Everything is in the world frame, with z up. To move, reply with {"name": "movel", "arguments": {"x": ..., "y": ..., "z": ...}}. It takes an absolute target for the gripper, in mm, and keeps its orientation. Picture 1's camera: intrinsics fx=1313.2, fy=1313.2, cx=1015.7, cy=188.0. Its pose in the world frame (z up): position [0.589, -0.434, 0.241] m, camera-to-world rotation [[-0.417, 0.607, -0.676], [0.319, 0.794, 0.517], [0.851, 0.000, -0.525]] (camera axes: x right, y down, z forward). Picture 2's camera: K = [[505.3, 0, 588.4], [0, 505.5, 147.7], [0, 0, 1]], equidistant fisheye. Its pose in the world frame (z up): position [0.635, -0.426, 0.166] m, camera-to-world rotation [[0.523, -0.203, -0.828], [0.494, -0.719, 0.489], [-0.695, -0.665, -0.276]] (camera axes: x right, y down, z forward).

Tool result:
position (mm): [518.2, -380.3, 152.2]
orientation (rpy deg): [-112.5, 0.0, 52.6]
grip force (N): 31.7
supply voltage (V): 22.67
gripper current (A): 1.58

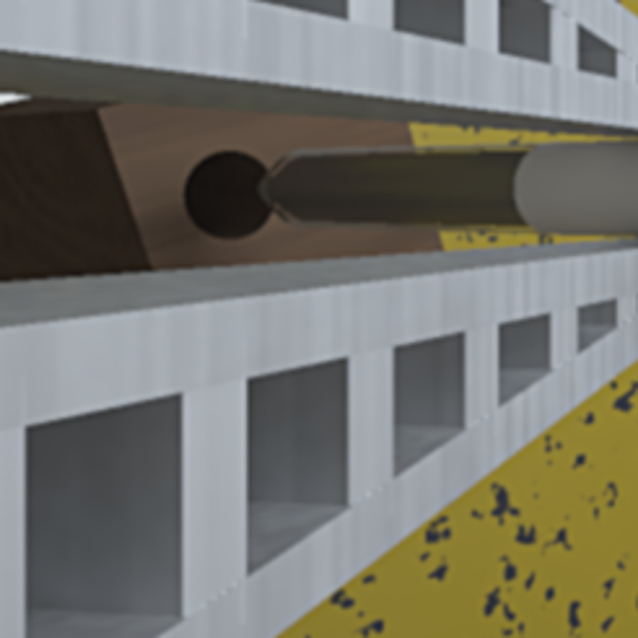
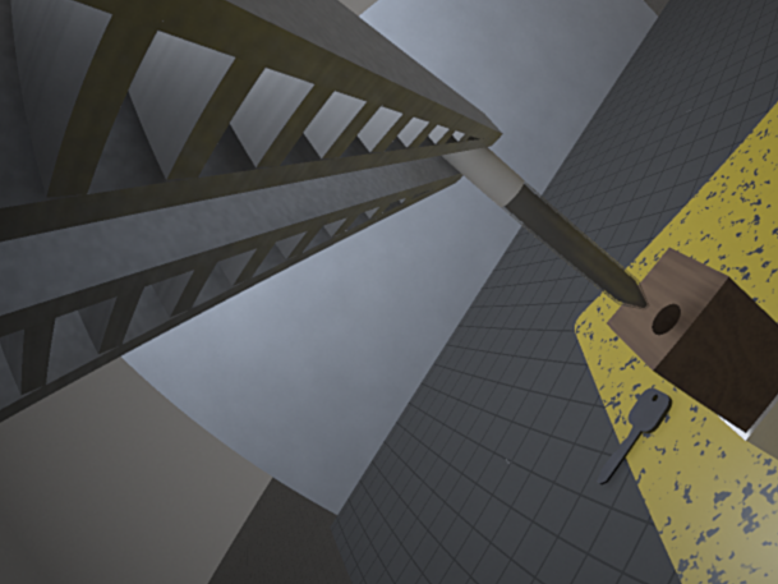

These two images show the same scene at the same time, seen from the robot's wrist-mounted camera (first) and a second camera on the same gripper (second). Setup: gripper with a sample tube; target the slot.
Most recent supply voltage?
22.67 V
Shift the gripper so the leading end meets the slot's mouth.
{"name": "movel", "arguments": {"x": 518.6, "y": -379.6, "z": 144.3}}
